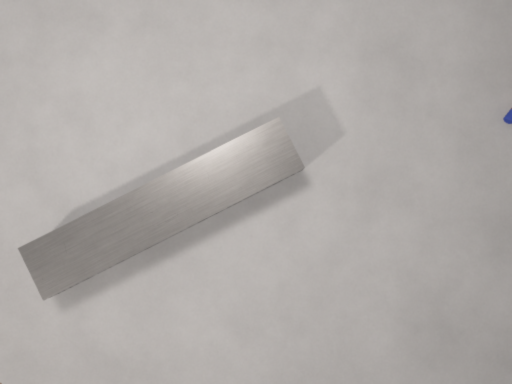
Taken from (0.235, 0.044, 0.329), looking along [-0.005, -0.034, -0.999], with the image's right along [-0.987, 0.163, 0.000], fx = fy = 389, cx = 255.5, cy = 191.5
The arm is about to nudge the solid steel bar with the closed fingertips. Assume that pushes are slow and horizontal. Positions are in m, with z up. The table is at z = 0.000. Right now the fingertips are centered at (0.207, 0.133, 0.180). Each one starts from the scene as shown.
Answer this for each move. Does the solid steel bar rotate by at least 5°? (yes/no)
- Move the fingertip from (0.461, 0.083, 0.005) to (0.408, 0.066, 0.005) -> no
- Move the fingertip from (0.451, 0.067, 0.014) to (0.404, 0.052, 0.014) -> no
